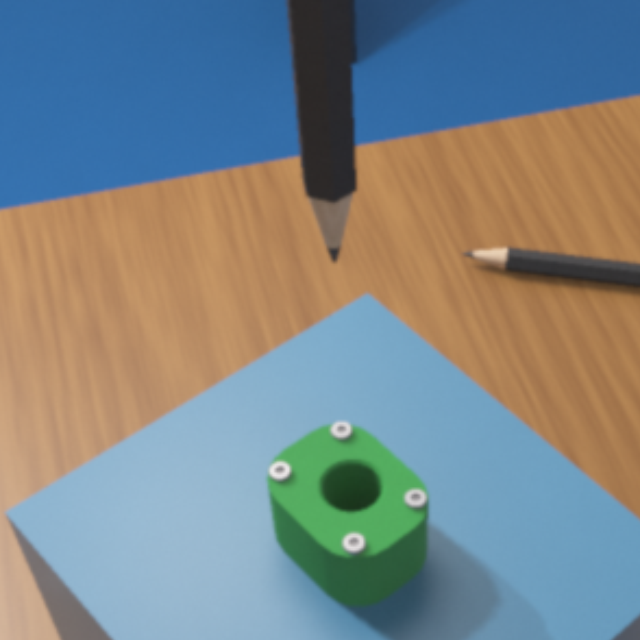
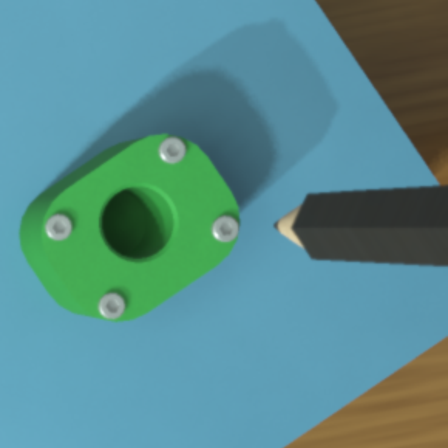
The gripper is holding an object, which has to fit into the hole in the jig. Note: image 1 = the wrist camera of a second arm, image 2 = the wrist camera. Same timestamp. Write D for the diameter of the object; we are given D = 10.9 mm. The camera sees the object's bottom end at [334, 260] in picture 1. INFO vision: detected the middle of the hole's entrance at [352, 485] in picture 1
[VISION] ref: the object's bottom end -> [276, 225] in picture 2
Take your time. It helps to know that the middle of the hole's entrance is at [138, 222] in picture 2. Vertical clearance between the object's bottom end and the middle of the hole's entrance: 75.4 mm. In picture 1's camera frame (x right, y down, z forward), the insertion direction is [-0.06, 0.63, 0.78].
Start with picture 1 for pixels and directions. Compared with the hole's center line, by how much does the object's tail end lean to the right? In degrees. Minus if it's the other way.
0
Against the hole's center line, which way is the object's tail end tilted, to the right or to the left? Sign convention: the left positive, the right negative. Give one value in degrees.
0
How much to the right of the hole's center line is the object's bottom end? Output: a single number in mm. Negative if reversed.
-1.1
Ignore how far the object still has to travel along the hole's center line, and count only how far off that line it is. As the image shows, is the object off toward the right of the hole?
No
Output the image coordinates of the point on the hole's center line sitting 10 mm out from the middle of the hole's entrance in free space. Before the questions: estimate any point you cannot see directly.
[350, 460]
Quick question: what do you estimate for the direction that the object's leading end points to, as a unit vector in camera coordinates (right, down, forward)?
[-0.05, 0.63, 0.78]
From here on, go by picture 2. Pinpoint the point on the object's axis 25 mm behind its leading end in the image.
[344, 225]
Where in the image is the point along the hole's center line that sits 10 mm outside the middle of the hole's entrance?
[153, 222]
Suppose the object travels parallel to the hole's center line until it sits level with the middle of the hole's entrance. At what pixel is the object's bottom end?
[138, 228]
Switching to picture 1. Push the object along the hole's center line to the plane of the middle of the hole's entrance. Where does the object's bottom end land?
[347, 486]
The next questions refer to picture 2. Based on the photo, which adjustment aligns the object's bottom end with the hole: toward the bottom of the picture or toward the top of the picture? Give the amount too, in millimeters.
1.1 mm up
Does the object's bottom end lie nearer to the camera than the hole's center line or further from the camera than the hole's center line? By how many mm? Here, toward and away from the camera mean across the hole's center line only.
0.0 mm
